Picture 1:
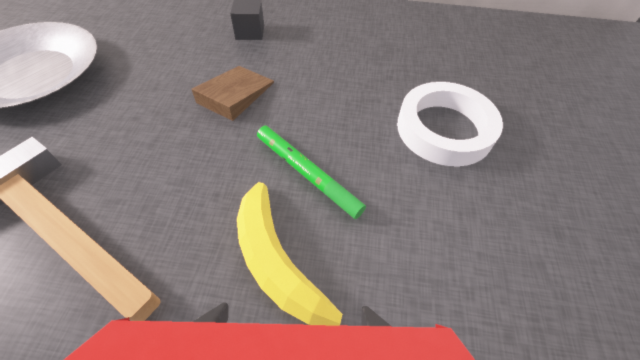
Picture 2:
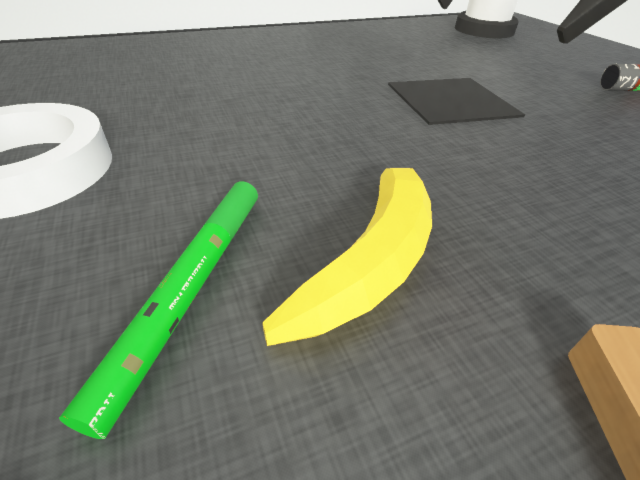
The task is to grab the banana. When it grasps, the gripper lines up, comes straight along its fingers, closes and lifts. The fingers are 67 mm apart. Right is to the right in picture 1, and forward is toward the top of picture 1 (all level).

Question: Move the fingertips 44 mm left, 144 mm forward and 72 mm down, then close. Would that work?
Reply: No.
